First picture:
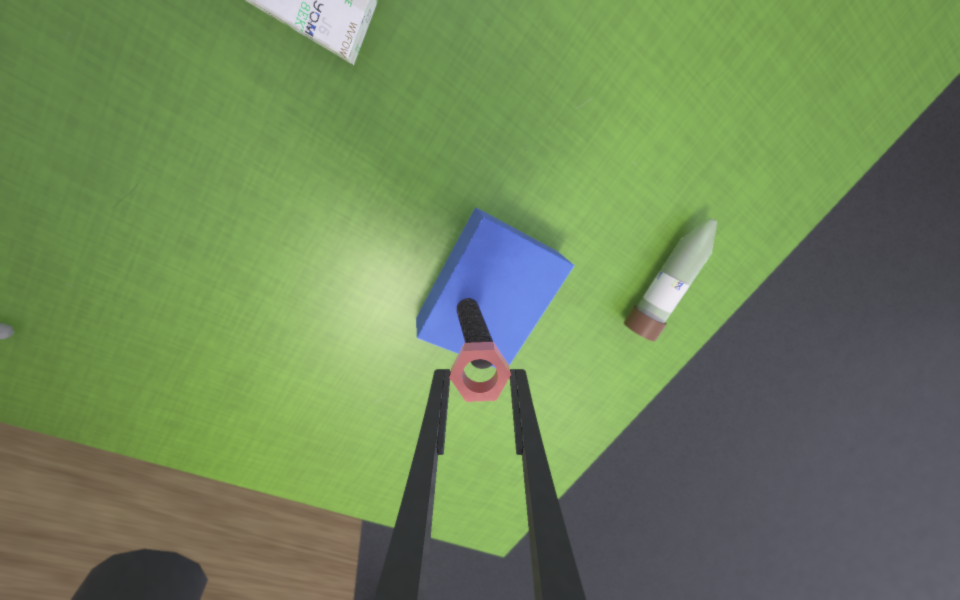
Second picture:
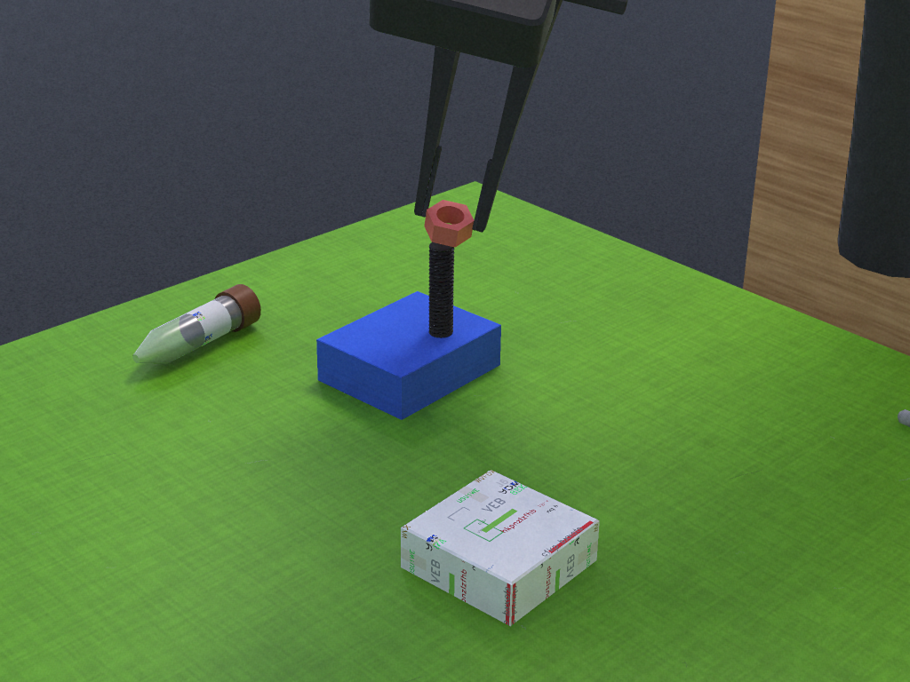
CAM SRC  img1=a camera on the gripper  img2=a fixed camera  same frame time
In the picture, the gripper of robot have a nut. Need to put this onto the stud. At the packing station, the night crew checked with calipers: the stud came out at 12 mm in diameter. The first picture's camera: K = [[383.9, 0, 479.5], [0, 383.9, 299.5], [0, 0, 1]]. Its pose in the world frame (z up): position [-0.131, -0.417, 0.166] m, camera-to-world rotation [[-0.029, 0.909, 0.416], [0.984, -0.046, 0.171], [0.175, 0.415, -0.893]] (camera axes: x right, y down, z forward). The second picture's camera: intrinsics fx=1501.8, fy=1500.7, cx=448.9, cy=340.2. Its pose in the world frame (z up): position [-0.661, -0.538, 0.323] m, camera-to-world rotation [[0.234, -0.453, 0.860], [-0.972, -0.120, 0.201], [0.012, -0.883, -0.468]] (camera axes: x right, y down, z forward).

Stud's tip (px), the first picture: (483, 357)
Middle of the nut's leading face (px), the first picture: (480, 366)
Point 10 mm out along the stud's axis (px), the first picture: (488, 371)
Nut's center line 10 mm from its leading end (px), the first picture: (480, 376)
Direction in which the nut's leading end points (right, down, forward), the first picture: [0.00, -0.18, 0.98]
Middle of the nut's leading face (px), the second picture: (447, 232)
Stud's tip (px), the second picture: (441, 244)
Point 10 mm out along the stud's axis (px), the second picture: (442, 224)
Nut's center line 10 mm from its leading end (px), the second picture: (450, 215)
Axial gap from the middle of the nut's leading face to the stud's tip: 7.1 mm
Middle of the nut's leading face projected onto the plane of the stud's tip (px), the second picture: (447, 246)
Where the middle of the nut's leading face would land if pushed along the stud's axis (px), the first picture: (476, 356)
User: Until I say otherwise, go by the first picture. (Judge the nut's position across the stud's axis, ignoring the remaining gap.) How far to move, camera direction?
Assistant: 1.6 mm away from the camera.
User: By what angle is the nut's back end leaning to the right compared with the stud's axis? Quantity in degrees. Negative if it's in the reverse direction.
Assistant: -6
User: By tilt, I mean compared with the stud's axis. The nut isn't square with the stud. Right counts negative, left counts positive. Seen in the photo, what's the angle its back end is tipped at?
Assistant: 6°
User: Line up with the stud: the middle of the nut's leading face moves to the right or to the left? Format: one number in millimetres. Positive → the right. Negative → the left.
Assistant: 2.5
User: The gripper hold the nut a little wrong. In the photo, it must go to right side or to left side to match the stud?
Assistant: Right side
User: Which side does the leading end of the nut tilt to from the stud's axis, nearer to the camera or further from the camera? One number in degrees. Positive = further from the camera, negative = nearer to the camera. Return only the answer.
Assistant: 17
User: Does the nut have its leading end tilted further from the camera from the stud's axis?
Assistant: Yes
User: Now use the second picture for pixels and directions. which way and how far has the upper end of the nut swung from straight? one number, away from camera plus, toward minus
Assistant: -16°
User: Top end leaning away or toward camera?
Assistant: toward
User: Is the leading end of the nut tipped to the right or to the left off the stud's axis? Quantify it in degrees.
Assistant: 7° left
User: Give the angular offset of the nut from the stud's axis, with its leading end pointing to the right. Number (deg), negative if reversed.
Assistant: -7
